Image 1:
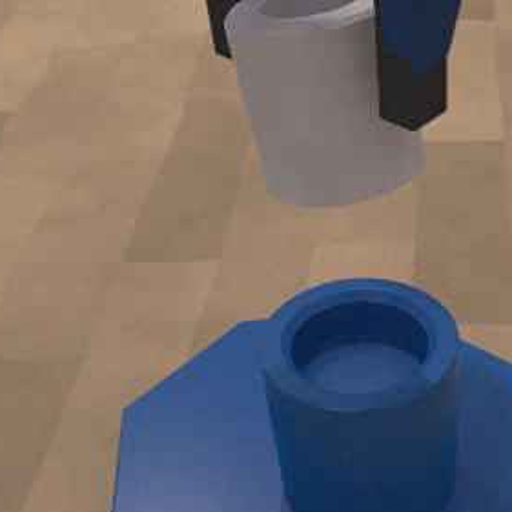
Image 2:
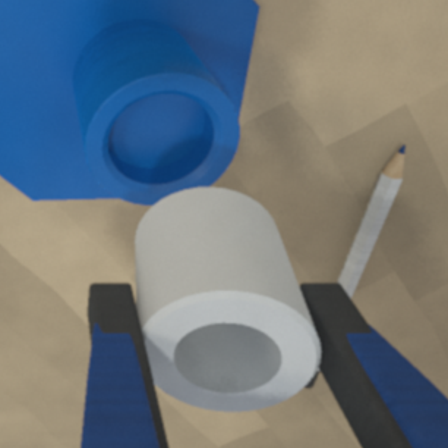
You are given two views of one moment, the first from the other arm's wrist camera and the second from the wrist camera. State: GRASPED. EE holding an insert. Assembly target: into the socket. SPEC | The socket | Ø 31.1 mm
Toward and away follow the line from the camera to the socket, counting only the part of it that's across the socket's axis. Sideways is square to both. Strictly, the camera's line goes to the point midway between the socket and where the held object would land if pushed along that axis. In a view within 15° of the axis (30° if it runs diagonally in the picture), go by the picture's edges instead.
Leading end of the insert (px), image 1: [345, 168]
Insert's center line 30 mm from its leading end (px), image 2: [226, 357]
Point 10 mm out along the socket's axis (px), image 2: [170, 163]
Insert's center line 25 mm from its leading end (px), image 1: [317, 32]
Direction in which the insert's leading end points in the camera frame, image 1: [0.14, 0.75, 0.65]
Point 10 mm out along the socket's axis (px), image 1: [356, 303]
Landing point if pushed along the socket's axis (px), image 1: [359, 338]

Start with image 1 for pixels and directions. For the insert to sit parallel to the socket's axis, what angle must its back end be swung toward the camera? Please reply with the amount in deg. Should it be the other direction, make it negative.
7
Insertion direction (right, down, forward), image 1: [0.02, 0.68, 0.73]
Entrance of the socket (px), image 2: [162, 144]
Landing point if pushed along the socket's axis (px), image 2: [162, 145]

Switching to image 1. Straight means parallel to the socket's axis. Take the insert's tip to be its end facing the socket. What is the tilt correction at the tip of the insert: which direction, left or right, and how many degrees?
Left, 7°

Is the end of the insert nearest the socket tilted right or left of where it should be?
right
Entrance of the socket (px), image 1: [358, 338]
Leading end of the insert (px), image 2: [204, 243]
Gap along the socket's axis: 42.5 mm

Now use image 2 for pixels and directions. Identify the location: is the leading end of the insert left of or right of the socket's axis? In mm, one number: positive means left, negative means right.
0.0
